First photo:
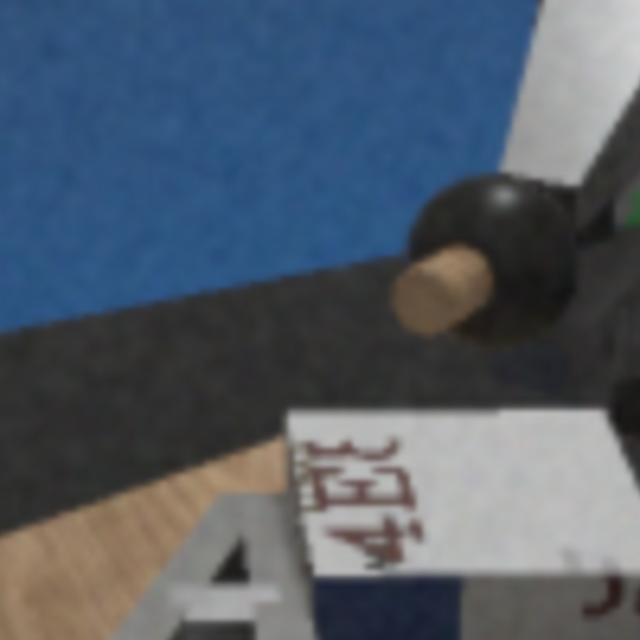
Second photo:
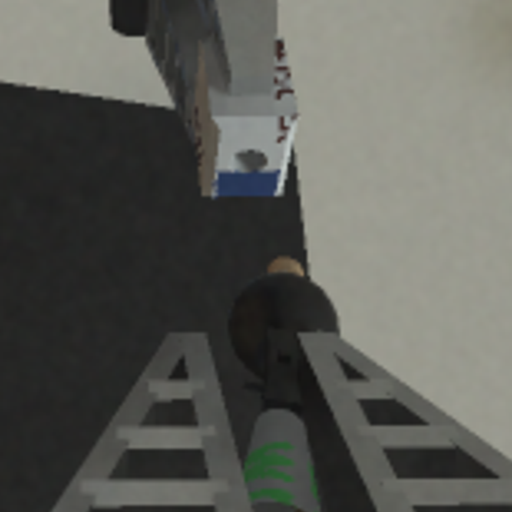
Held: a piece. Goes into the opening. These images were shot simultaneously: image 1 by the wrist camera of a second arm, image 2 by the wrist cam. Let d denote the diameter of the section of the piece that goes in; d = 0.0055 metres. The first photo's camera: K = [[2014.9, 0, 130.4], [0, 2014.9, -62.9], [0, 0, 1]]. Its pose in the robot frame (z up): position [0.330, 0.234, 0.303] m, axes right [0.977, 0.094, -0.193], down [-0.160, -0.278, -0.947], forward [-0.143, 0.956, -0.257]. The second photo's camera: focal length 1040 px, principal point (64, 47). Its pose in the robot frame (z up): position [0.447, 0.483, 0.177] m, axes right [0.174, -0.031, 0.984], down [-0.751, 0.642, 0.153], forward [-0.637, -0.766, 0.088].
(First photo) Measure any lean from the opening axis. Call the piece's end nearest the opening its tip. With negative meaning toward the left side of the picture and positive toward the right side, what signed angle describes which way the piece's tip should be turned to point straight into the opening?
+25°

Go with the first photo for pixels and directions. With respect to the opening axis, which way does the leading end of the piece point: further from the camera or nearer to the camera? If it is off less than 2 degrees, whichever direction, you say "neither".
nearer

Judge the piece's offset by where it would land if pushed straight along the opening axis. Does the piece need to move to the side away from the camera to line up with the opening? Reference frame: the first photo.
Yes

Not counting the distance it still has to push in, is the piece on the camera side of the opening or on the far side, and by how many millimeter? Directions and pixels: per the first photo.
On the camera side, 1.9 mm.
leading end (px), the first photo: (422, 302)
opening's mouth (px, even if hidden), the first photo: (444, 492)
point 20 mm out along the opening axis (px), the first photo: (402, 347)
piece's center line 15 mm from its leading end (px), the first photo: (487, 263)
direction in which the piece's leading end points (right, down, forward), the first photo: [-0.50, 0.07, -0.87]
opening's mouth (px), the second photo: (248, 162)
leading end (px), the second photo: (285, 273)
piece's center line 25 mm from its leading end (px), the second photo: (282, 362)
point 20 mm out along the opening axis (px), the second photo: (264, 265)
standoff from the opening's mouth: 22.6 mm
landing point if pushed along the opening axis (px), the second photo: (264, 154)
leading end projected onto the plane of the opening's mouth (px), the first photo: (473, 459)

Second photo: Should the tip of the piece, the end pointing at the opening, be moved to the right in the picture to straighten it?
No

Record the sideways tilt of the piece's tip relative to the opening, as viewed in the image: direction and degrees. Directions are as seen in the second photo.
Right, 6°
